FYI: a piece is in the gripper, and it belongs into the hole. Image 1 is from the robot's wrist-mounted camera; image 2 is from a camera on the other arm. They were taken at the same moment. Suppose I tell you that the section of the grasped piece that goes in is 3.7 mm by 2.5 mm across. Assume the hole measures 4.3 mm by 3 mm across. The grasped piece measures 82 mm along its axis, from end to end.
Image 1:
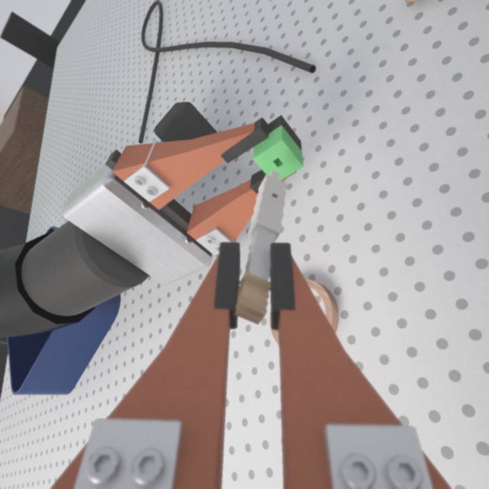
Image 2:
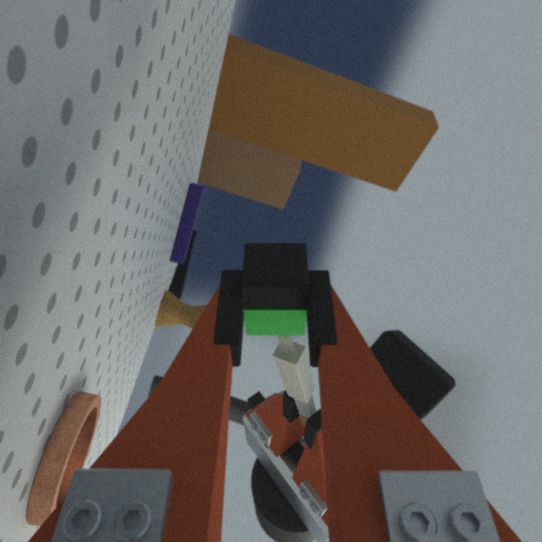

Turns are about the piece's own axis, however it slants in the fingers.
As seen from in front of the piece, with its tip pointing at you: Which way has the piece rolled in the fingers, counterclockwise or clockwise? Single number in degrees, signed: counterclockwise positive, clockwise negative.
25

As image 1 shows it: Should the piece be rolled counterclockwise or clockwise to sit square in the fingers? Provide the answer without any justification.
counterclockwise

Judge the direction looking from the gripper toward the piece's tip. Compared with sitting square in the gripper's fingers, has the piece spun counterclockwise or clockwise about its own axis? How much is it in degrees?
clockwise, 25°

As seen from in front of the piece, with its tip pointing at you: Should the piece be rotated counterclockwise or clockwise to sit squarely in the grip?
clockwise
